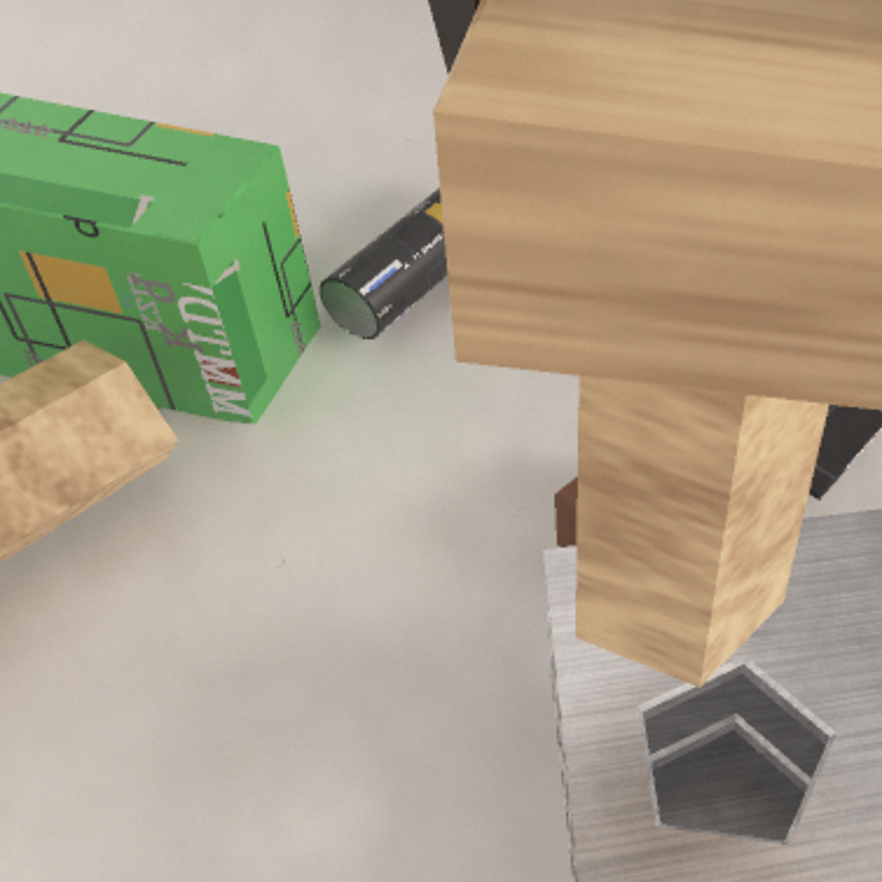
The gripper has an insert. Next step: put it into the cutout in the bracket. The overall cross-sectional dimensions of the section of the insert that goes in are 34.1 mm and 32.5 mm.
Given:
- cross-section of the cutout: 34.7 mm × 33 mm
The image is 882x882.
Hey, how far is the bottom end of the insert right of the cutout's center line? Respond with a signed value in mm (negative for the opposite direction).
-13.0
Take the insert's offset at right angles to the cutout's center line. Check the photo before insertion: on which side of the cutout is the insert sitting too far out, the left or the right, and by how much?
The left, 13.0 mm
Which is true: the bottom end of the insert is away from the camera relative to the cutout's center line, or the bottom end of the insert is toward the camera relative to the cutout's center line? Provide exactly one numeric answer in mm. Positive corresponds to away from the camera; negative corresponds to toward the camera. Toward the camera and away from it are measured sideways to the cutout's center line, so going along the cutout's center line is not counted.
8.4
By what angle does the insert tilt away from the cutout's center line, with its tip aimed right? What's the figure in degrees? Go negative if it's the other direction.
-1
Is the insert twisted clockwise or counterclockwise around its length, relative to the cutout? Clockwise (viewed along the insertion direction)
Clockwise
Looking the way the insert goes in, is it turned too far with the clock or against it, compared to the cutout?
With it
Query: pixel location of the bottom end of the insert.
(674, 590)
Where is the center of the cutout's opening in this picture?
(733, 750)
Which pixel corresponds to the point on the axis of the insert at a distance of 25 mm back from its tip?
(685, 495)
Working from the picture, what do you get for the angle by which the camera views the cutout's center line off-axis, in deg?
27
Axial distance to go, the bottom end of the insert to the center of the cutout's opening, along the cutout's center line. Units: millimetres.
35.6 mm
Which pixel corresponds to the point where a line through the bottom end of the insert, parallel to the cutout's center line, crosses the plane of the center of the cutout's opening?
(666, 700)
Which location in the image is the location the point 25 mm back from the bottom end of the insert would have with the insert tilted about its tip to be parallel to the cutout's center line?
(681, 494)
